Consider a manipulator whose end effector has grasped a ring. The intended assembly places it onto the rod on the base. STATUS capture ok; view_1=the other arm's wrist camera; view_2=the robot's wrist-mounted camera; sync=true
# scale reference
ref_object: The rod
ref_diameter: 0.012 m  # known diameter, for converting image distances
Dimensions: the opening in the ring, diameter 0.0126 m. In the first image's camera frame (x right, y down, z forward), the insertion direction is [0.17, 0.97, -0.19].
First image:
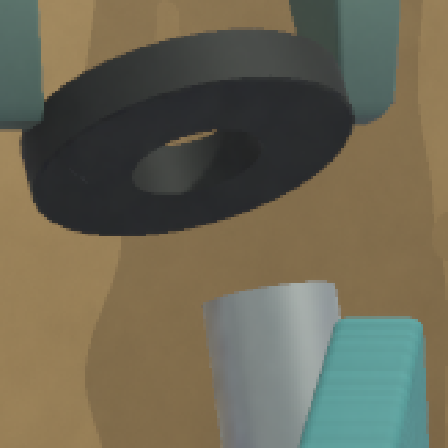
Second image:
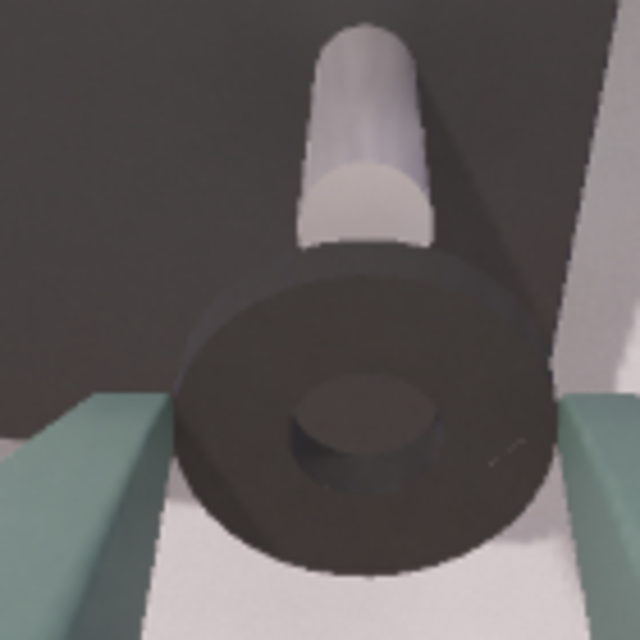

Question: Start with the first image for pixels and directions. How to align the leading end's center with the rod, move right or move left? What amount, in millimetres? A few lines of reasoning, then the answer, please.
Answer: Leading end at (198, 162), rod at (269, 295)
Gap along the axis ≈ 14.9 mm
Pushed straight on, it lands at (219, 316)
Its miss has a component of 52.6 px left
Scale that way ≈ 11.05 px/mm
Offset = 52.6 / 11.05 = 4.8 mm
Answer: right, 4.8 mm
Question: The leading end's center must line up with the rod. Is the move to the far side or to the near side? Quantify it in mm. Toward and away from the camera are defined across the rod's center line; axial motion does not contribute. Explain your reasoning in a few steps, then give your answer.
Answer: The first image: leading end at (198, 162), rod at (269, 295)
The second image: leading end at (365, 395), rod at (365, 228)
Let g be the gap along the axis, d the offset away from the first image's camera, and s the offset to the right in the first image
s ≈ -4.8 mm
In the first image it looks 13.6 mm out along the axis: 0.99 g - 0.14 d = 13.6
In the second image it looks 13.8 mm out along the axis: 0.29 g + 0.84 d - 0.46 s = 13.8
Solving: g = 15.0 mm, d = 8.6 mm
Answer: near side, 8.6 mm
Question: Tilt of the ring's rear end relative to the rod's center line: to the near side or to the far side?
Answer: far side
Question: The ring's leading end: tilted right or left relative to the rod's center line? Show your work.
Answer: Leading end at (198, 162)
10 mm back along its center line: (171, 73)
If it were straight, that would be at (184, 62)
The difference has a component of 13.9 px left
At about 10.55 px/mm, that's 13.9 / 10.55 = 1.3 mm
Its rear end leans asin(1.3 / 10) = 7° that way, so its leading end points right
Answer: right
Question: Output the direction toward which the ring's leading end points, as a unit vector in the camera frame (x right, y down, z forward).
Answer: [0.33, 0.87, -0.37]
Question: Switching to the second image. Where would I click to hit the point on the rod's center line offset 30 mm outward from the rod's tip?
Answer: (365, 349)
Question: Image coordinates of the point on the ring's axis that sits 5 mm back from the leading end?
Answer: (365, 433)
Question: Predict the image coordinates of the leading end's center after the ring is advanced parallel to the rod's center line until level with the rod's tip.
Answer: (365, 332)
